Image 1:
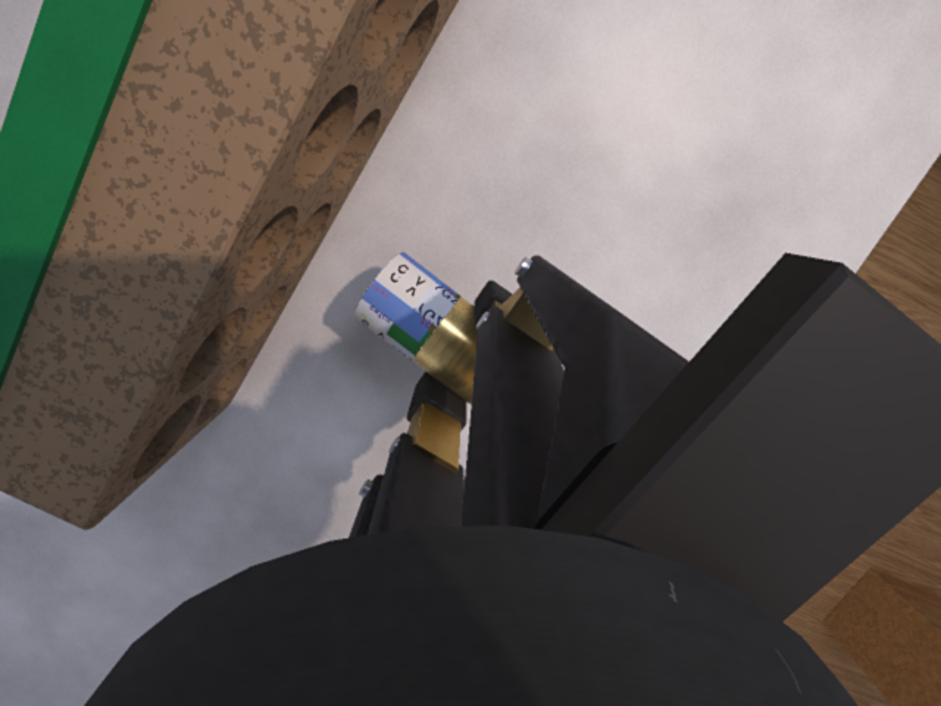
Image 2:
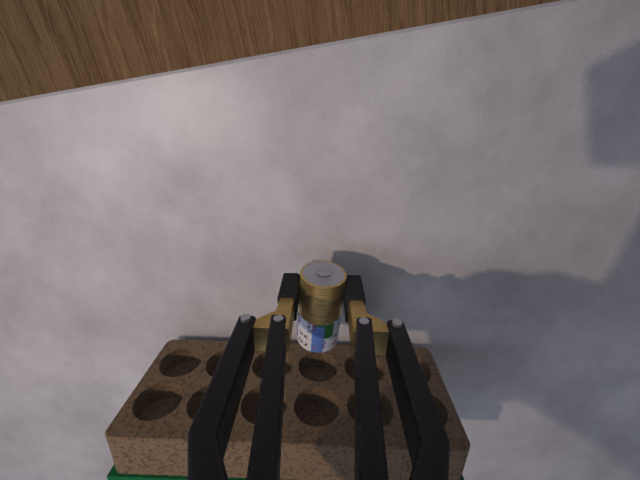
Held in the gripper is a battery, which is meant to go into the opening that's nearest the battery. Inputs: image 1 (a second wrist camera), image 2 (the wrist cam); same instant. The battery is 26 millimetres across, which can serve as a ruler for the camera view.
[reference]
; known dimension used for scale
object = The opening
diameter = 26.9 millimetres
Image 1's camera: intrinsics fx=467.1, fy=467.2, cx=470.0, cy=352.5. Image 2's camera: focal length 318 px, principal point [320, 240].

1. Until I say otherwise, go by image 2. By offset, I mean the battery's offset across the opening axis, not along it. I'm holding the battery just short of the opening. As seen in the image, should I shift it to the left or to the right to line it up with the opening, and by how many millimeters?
To the right, 1 mm
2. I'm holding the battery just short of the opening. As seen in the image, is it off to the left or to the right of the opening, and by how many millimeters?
To the left, 1 mm
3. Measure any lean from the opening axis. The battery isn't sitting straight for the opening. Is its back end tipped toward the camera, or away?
Toward
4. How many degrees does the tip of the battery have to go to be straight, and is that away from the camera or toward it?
8.0°, toward the camera
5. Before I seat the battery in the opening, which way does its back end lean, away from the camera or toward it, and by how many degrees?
Toward the camera, by 8.0 degrees.
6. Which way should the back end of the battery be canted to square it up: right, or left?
It should be canted left.
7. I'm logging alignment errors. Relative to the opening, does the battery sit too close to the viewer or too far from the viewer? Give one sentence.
It sits too close to the viewer.
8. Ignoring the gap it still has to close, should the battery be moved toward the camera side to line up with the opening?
No
